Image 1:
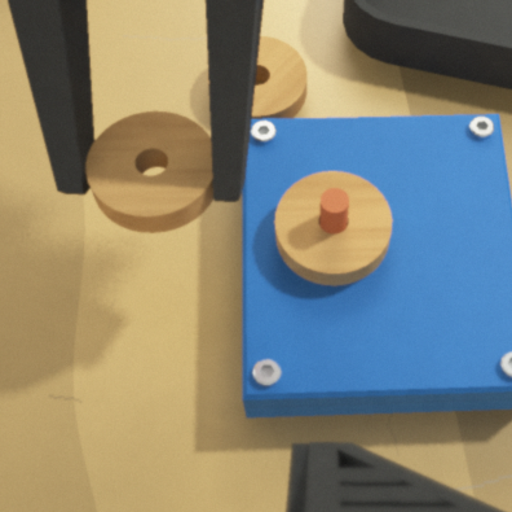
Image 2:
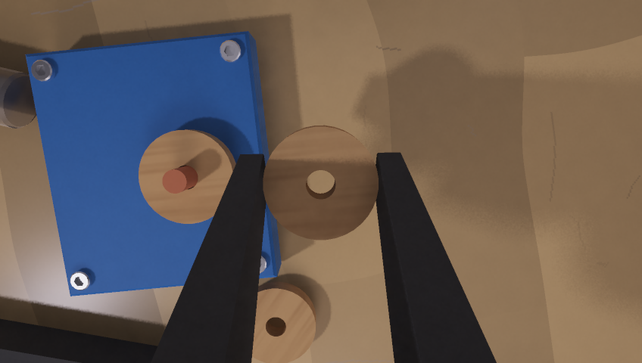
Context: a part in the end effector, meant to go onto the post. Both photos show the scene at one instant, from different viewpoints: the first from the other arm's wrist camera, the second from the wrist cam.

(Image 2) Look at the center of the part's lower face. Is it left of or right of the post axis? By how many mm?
right, 38.4 mm
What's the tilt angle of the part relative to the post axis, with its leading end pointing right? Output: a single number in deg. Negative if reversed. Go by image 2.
-0.4
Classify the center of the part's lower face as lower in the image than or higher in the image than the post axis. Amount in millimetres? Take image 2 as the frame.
higher, 1.2 mm
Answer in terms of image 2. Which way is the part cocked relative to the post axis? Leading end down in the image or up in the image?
up
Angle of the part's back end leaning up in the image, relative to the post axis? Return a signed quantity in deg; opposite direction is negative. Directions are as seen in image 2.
-3.3
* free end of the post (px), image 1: [334, 200]
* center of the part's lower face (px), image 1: [156, 180]
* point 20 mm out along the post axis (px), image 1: [337, 147]
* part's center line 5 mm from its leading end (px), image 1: [152, 166]
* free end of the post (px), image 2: [174, 181]
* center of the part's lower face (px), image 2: [320, 179]
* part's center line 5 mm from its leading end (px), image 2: [320, 183]
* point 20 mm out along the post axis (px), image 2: [140, 193]
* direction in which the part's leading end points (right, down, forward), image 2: [0.00, -0.19, 0.98]
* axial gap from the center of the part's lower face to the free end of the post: 5.4 mm
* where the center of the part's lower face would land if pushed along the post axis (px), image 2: [320, 177]
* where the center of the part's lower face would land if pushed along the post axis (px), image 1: [160, 193]
